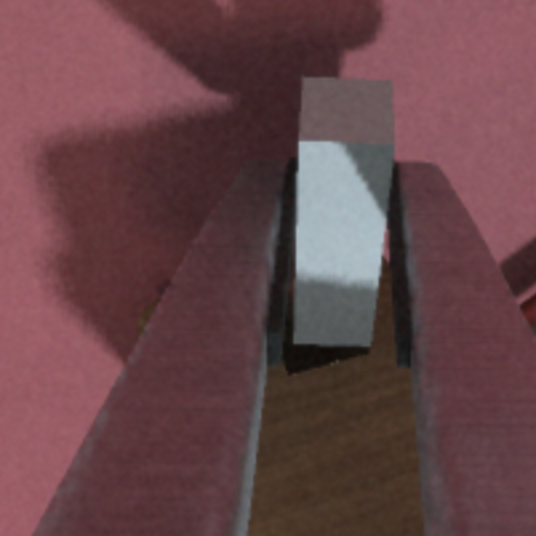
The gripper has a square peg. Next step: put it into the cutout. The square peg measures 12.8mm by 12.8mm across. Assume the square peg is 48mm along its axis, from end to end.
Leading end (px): (333, 312)
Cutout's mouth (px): (317, 326)
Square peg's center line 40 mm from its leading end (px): (344, 149)
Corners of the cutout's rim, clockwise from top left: (266, 302), (345, 282), (370, 351), (287, 374)
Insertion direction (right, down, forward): [-0.02, 0.72, 0.70]
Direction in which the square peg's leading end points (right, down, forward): [-0.06, 0.74, 0.67]
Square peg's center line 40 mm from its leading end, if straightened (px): (331, 158)
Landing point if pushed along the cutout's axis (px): (333, 325)

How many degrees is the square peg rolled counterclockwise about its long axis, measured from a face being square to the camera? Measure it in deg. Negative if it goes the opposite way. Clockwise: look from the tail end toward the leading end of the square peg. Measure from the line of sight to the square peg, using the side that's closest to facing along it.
2

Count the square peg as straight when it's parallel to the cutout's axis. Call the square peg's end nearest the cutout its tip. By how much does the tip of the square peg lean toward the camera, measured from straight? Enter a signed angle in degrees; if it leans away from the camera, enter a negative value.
2°

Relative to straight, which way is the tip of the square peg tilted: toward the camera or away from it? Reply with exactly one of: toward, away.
toward

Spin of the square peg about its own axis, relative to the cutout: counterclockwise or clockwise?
Clockwise

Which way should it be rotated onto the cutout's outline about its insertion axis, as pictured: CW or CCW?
CCW
